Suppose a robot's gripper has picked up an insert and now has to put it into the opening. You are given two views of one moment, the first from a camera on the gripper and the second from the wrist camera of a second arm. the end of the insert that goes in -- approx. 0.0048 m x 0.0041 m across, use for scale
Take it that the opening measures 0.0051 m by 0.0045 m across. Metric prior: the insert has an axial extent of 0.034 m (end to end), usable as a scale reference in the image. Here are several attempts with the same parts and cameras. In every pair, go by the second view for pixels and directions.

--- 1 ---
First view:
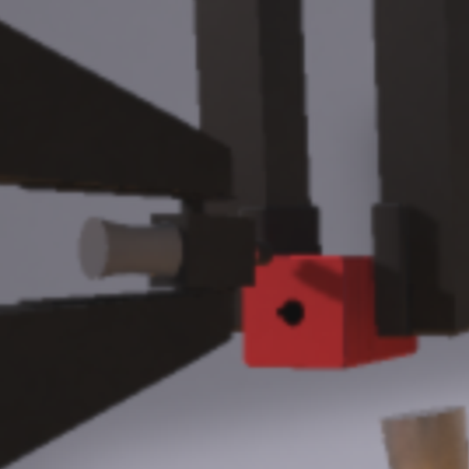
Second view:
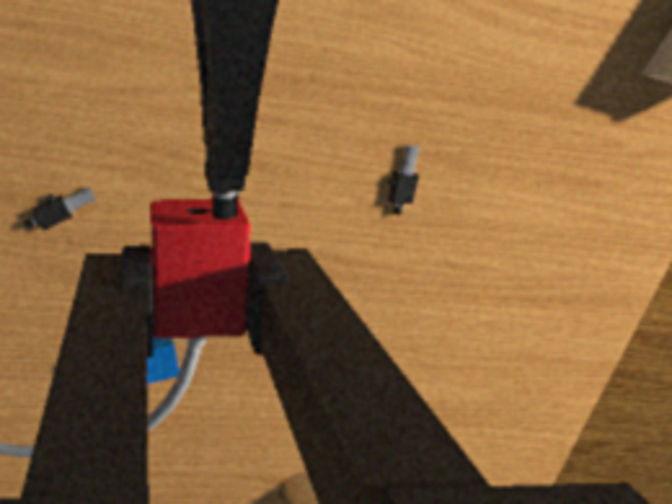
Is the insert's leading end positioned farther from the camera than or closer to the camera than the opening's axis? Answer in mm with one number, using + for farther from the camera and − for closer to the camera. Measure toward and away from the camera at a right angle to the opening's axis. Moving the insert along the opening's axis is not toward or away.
-8.9
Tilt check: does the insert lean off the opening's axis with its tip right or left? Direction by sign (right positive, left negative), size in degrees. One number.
0
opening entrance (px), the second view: (197, 211)

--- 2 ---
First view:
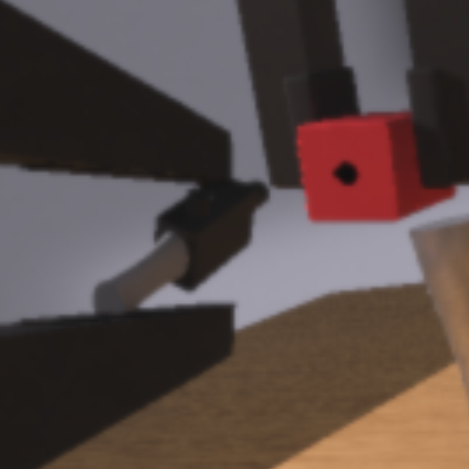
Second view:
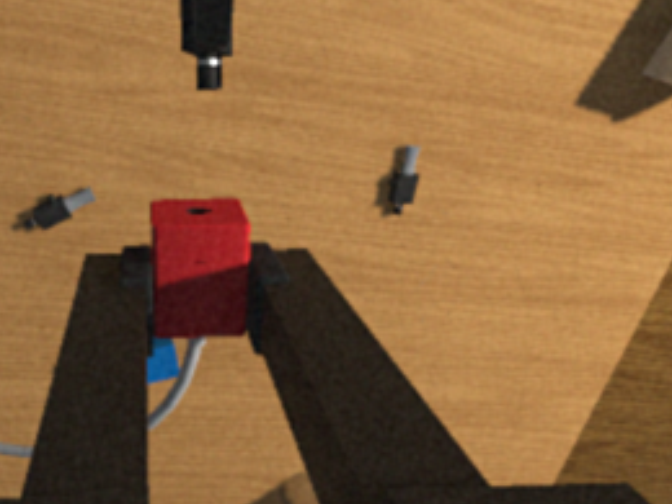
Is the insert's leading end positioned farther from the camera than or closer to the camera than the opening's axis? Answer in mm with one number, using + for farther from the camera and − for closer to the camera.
-0.9
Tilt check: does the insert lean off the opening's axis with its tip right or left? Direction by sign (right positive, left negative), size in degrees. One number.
1
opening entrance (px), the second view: (197, 211)
